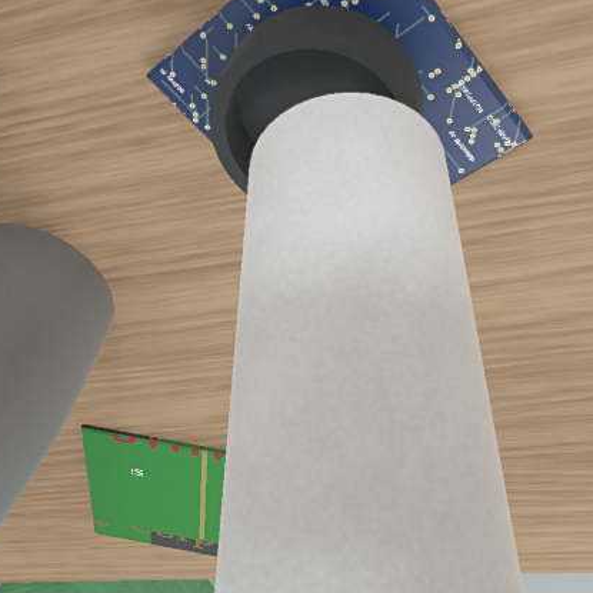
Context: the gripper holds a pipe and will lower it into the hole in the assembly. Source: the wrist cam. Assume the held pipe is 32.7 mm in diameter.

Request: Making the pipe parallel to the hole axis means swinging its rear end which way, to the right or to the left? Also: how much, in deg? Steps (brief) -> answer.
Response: Tip at (347, 175)
50 mm back along its center line: (360, 440)
If it were straight, that would be at (303, 404)
The difference has a component of 66.5 px to the right
At about 8.27 px/mm, that's 66.5 / 8.27 = 8.0 mm
Its rear end leans asin(8.0 / 50) = 9° that way, so its tip points to the left
Answer: left, 9 degrees
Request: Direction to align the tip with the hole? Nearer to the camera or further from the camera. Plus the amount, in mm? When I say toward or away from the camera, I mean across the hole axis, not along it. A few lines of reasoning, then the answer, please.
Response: Tip at (347, 175), hole at (313, 135)
Gap along the axis ≈ 14.5 mm
Pushed straight in, it lands at (355, 131)
Its miss has a component of 13.2 px nearer to the camera
Scale that way ≈ 4.81 px/mm
Offset = 13.2 / 4.81 = 2.7 mm
Answer: further, 2.7 mm
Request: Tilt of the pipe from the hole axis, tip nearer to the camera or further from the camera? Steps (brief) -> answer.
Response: Tip at (347, 175)
50 mm back along its center line: (360, 440)
If it were straight, that would be at (303, 404)
The difference has a component of 29.1 px further from the camera
At about 5.3 px/mm, that's 29.1 / 5.3 = 5.5 mm
Its rear end leans asin(5.5 / 50) = 6° that way, so its tip points nearer to the camera
Answer: nearer
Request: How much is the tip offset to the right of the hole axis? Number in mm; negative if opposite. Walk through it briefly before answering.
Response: Tip at (347, 175), hole at (313, 135)
Gap along the axis ≈ 14.5 mm
Pushed straight in, it lands at (355, 131)
Its miss has a component of 40.0 px to the right
Scale that way ≈ 5.48 px/mm
Offset = 40.0 / 5.48 = 7.3 mm
Answer: 7.3
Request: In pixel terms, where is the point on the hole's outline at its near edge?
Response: (331, 51)
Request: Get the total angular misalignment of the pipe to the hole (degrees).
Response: 11 degrees
